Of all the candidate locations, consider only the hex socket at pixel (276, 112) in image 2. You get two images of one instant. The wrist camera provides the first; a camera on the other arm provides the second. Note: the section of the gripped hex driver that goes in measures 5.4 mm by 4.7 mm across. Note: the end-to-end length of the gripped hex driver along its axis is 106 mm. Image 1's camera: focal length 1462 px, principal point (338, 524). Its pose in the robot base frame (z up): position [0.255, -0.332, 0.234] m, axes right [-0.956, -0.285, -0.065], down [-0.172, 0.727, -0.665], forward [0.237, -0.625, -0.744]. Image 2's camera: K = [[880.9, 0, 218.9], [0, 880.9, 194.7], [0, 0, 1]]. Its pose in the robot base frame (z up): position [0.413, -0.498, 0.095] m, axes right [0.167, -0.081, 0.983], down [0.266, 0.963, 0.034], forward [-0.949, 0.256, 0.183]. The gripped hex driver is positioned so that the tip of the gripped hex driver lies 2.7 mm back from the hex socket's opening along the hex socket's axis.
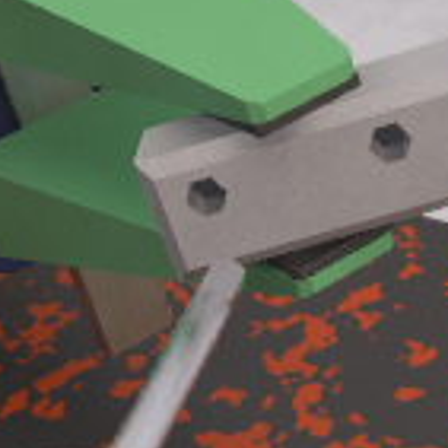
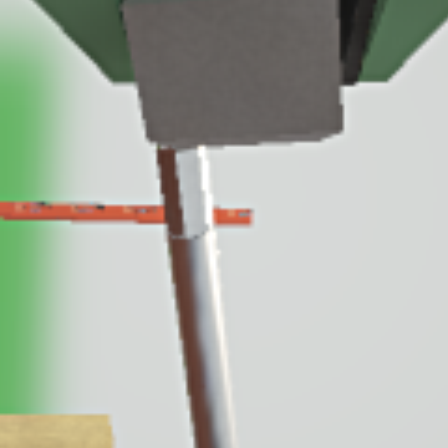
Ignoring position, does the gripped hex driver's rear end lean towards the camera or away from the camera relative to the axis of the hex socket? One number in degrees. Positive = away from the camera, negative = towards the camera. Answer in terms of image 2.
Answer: -11.3
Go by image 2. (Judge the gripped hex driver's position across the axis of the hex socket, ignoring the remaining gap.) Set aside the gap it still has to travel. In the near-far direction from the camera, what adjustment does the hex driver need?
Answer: Move it nearer the camera.
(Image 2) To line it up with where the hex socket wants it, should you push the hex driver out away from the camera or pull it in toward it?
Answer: Pull in
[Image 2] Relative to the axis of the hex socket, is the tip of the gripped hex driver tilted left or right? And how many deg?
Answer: 1.6 degrees right
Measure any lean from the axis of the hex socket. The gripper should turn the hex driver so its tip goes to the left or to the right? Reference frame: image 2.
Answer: So the tip goes to the left.
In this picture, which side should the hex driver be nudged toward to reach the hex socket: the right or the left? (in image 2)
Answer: It should be nudged toward the right.
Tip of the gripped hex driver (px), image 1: (228, 273)
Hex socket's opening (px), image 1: (206, 197)
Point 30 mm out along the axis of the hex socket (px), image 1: (187, 291)
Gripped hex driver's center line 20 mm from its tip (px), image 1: (190, 345)
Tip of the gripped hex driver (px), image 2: (179, 141)
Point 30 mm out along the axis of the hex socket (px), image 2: (296, 329)
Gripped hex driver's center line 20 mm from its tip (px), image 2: (199, 306)
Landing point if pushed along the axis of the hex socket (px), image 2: (175, 119)
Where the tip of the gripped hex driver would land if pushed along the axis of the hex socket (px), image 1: (230, 265)
